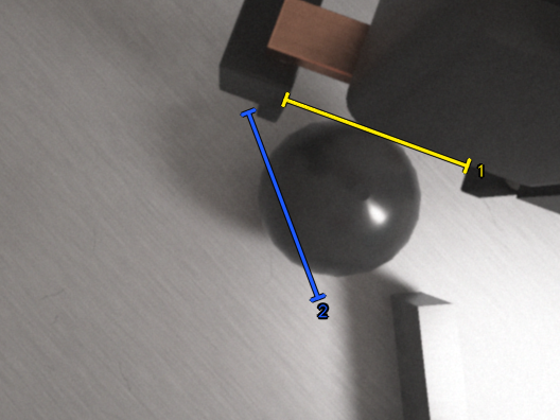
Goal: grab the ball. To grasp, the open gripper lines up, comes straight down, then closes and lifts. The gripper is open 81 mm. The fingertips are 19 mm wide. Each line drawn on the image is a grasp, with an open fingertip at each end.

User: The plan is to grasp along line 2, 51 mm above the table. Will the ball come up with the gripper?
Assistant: No
